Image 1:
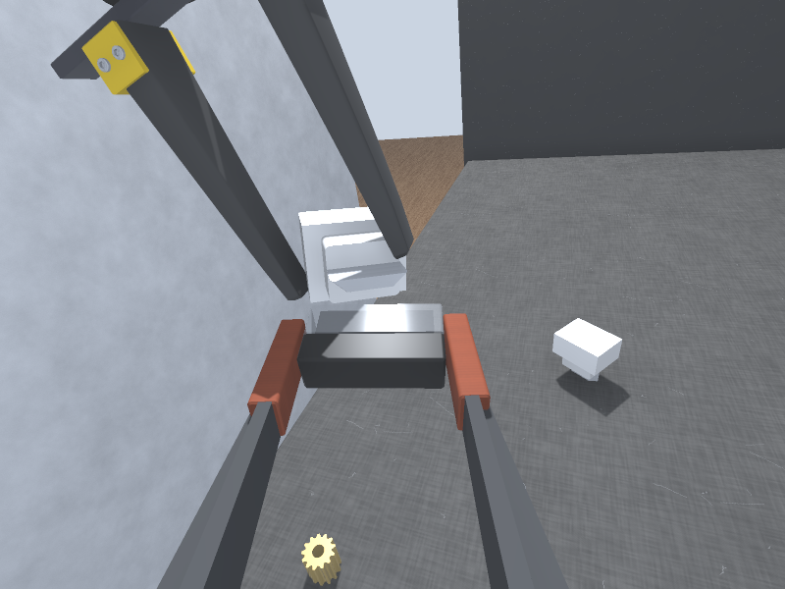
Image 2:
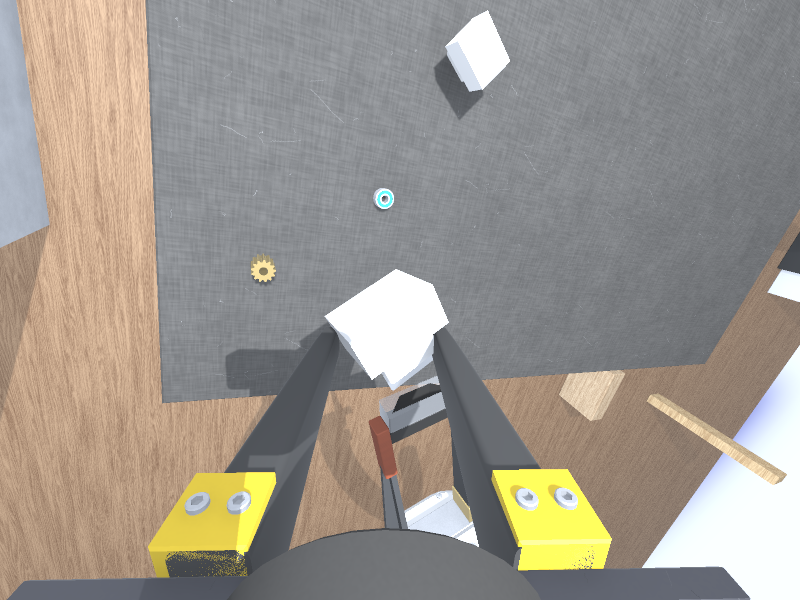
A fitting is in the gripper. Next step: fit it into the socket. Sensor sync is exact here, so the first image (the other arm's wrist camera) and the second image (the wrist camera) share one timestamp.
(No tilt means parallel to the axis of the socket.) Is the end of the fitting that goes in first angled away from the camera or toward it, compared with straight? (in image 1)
toward

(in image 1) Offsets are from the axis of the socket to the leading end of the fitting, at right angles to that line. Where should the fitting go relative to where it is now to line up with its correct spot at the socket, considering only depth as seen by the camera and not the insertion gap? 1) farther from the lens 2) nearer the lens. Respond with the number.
2

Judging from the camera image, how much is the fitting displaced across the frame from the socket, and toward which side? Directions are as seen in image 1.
3.8 mm toward the left

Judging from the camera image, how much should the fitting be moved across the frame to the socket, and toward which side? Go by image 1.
3.8 mm toward the right

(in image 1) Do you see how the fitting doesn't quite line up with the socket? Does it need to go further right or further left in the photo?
It needs to go further right.

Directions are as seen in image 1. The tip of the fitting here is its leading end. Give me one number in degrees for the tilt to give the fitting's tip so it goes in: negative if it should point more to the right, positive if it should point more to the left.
+15.7°

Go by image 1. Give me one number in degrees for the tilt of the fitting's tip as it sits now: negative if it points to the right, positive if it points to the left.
-15.7°
